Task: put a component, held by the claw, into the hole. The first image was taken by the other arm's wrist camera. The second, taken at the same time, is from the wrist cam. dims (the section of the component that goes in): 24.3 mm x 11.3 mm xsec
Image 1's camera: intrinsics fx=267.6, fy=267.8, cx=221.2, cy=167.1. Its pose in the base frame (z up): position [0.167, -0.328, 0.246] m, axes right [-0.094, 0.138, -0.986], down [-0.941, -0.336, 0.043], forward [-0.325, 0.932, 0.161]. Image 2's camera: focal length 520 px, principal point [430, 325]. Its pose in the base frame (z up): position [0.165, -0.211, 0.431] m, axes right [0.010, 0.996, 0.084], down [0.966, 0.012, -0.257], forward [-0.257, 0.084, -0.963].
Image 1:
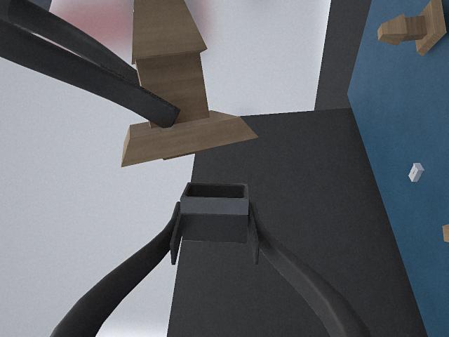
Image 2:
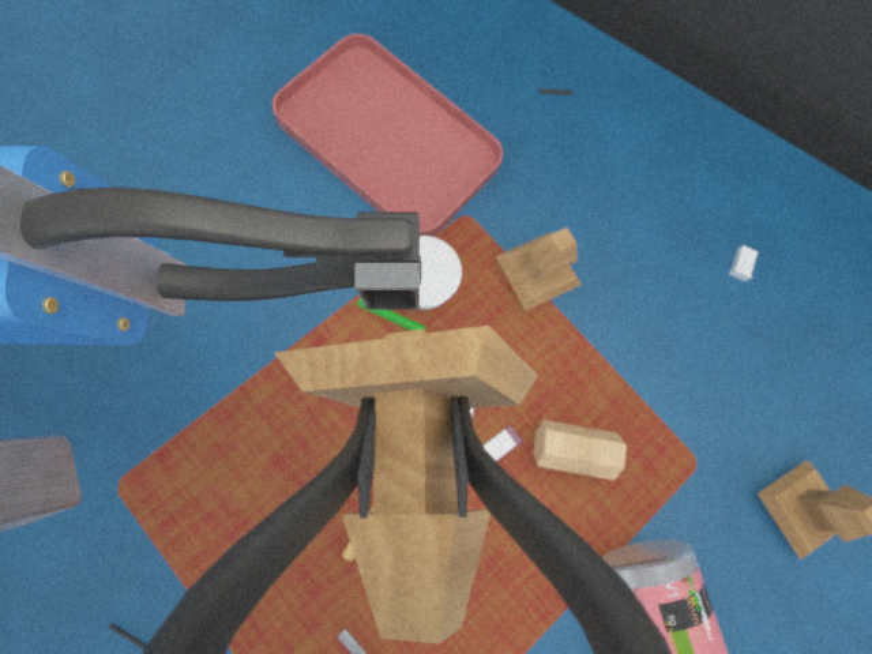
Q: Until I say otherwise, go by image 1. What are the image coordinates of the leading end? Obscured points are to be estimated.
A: [184, 152]

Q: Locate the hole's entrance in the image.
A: [215, 190]

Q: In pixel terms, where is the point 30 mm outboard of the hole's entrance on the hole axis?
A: [215, 129]

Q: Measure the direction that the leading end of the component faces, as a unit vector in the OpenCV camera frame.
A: [0.14, 0.94, 0.32]

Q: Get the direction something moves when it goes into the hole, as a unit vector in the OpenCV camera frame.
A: [0.00, 0.94, 0.34]

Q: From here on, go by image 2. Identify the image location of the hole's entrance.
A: [390, 300]

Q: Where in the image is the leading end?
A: [420, 342]

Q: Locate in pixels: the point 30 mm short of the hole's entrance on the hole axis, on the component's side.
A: [389, 394]

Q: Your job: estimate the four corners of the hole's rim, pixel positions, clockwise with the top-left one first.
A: [362, 290], [412, 290], [413, 308], [371, 308]

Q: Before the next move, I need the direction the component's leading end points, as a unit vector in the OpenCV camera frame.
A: [-0.01, -0.95, 0.30]

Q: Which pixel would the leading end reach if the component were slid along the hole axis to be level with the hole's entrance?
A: [420, 288]

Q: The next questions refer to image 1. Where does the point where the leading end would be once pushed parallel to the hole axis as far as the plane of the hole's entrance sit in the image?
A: [186, 181]

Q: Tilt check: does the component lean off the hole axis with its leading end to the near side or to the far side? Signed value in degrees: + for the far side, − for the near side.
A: -1.9

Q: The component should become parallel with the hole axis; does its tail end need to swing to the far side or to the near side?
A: near side

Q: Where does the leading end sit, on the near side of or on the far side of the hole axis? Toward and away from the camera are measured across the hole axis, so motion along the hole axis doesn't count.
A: far side

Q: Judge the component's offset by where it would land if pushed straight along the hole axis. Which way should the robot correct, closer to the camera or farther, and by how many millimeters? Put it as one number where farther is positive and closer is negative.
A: -12.1 mm

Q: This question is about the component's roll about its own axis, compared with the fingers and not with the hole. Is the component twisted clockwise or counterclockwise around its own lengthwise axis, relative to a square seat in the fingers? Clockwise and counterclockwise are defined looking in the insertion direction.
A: counterclockwise

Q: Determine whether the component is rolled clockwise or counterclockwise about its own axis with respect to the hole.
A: counterclockwise

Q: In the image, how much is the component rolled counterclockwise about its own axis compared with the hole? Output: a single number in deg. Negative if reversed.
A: 22.2

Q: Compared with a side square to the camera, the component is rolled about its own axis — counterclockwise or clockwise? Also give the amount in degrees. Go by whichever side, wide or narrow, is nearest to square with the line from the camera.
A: counterclockwise, 8.2°

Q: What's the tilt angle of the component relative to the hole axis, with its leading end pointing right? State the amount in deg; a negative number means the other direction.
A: 8.0

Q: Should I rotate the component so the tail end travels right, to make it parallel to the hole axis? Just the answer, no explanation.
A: yes

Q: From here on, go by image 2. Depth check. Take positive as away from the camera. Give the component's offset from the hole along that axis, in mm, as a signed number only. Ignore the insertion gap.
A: -16.9

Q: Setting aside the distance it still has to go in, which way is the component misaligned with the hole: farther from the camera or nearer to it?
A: Nearer
